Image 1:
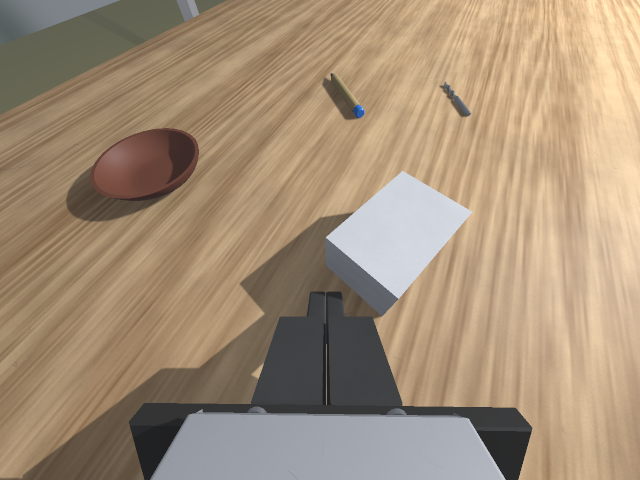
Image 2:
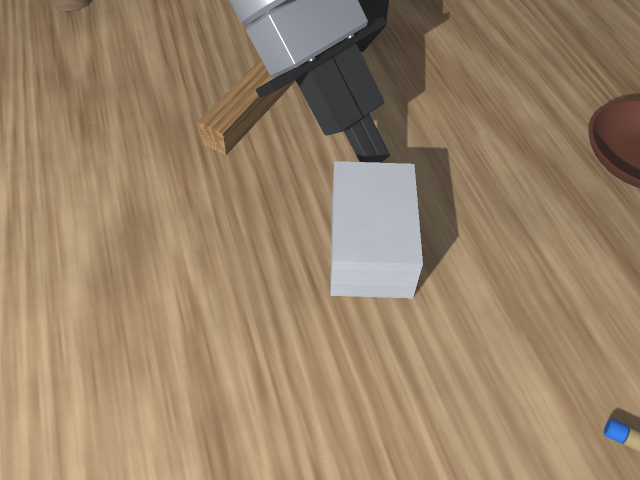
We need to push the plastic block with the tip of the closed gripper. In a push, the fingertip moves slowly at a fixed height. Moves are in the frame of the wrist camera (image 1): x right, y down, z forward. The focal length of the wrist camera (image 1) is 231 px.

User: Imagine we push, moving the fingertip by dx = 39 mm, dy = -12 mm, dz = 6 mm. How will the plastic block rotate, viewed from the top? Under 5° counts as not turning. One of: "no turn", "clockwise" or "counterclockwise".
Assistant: counterclockwise
